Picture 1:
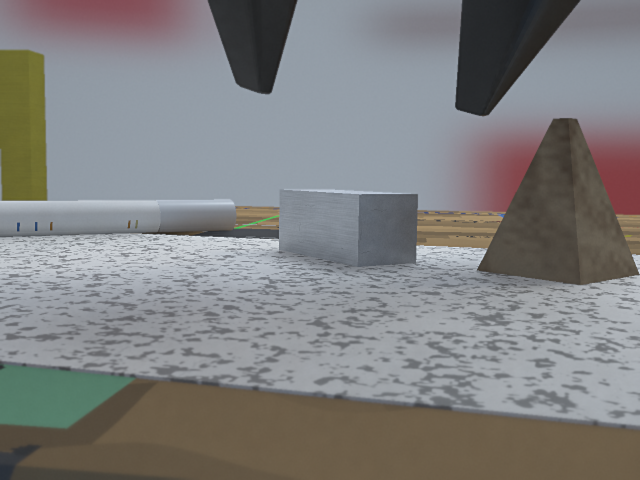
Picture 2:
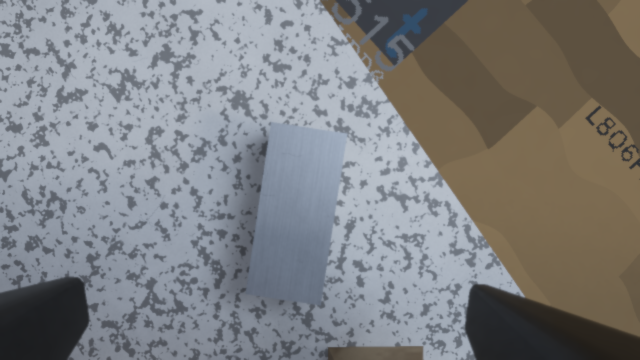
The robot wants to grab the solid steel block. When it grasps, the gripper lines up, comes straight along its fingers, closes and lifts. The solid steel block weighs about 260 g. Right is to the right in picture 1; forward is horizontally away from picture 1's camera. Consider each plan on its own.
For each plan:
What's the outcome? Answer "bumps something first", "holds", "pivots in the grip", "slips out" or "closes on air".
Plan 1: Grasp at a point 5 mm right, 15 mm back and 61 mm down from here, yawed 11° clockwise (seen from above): bumps something first
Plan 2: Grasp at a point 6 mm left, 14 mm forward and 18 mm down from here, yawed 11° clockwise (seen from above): closes on air
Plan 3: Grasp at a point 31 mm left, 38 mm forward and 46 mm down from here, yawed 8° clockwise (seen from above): holds
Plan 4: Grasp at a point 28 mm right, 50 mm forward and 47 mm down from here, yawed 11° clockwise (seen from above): bumps something first
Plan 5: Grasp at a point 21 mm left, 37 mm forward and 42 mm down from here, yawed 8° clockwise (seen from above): holds
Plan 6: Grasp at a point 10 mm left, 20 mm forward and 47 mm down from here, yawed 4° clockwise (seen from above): holds
